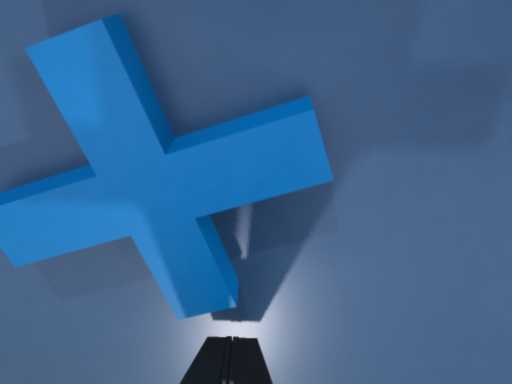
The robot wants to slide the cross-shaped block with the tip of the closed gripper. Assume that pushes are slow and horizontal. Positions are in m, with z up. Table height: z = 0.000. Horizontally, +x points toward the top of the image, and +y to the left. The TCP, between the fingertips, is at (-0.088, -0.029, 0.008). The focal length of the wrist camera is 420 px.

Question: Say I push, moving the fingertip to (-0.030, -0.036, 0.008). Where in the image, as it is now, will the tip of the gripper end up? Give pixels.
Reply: (255, 195)

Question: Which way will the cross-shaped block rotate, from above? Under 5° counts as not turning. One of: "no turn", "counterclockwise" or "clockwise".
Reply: counterclockwise
